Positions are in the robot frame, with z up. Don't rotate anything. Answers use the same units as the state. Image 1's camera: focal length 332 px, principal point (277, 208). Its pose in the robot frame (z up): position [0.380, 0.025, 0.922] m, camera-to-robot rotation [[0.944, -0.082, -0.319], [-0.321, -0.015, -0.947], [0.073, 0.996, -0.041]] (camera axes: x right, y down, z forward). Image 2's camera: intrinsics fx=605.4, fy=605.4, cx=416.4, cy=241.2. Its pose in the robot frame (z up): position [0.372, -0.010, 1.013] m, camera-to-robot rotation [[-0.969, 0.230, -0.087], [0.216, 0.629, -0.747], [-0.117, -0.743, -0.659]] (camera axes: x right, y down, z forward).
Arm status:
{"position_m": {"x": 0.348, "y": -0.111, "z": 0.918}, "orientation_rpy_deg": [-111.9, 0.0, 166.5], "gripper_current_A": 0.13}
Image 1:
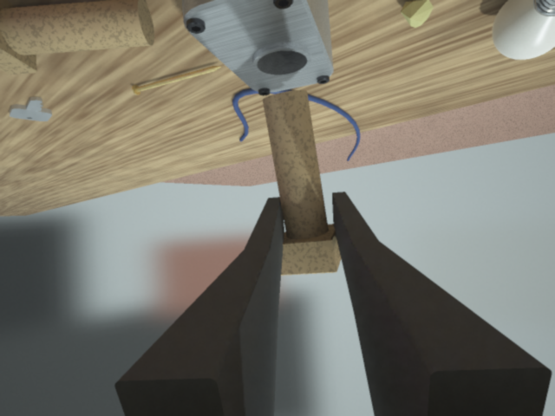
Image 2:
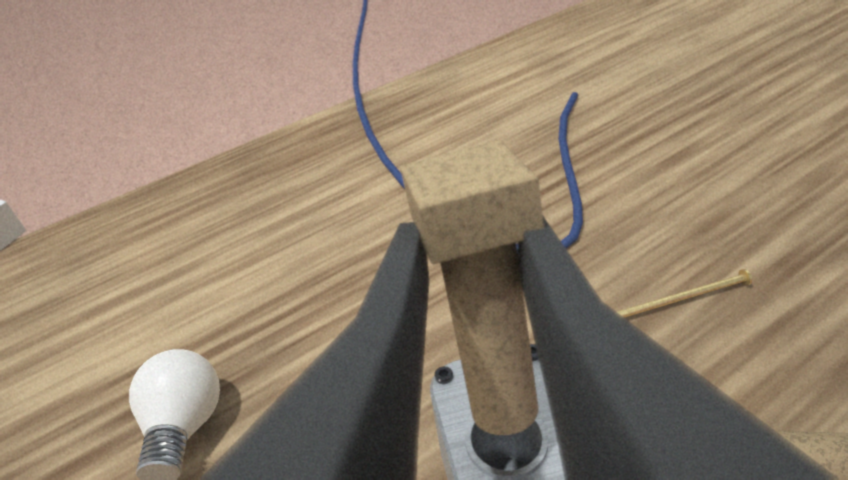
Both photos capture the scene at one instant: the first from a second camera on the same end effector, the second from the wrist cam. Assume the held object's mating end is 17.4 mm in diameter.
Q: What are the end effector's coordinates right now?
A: {"x": 0.348, "y": -0.111, "z": 0.918}

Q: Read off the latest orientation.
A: [-111.9, 0.0, 166.5]

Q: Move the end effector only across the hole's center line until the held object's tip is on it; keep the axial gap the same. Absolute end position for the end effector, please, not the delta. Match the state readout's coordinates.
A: {"x": 0.348, "y": -0.110, "z": 0.918}

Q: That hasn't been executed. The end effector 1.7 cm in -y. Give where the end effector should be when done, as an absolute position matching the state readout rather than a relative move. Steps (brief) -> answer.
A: Now at {"x": 0.348, "y": -0.111, "z": 0.918}
Move by {"x": 0.000, "y": -0.017, "z": 0.000}
x: 0.348 + 0.000 = 0.348
y: -0.111 - 0.017 = -0.128
z: 0.918 + 0.000 = 0.918
Answer: {"x": 0.348, "y": -0.128, "z": 0.918}
